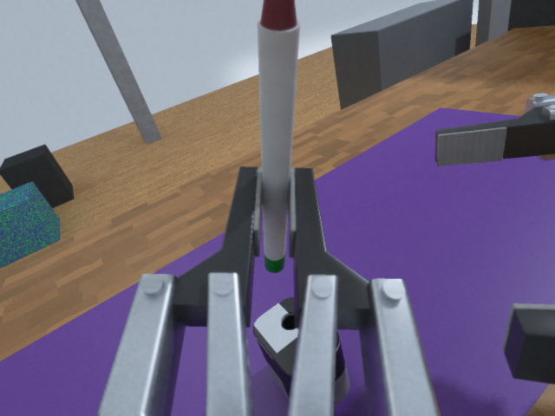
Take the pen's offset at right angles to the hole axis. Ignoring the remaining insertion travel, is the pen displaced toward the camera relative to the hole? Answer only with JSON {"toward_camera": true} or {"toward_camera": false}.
{"toward_camera": false}
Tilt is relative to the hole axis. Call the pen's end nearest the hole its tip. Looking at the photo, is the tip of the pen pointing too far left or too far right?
It's pointing too far left.
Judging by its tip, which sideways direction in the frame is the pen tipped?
Left
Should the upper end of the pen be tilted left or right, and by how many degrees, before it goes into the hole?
Left, 9 degrees
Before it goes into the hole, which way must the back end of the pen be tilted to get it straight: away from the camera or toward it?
The back end must be tilted 21° away from the camera.
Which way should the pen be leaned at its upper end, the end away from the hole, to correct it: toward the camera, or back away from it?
Back away from it
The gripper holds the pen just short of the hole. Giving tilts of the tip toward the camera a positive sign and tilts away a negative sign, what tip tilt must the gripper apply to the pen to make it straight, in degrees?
+21°
